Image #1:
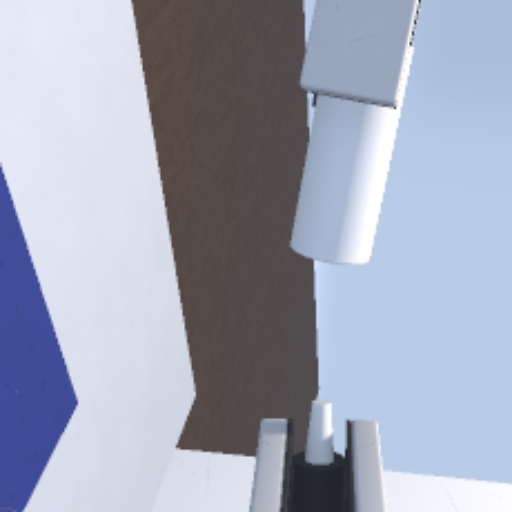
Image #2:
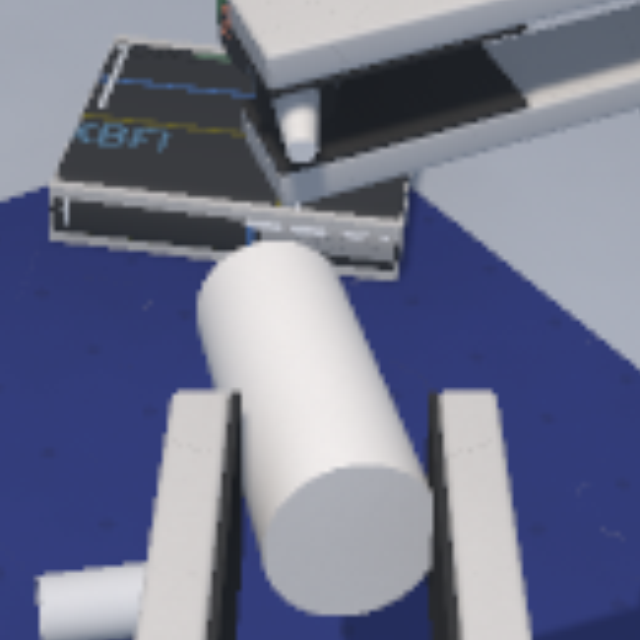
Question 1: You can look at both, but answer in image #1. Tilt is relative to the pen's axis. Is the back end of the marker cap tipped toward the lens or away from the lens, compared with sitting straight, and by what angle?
Toward the lens, 8.1°
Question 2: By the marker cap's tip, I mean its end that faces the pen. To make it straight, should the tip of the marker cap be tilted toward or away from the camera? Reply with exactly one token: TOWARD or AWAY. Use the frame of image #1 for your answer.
TOWARD
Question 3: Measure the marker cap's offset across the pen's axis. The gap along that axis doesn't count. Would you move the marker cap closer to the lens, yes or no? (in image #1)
Yes
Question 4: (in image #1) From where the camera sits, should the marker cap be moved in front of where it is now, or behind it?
in front
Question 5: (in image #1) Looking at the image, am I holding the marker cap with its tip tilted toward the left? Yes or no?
Yes
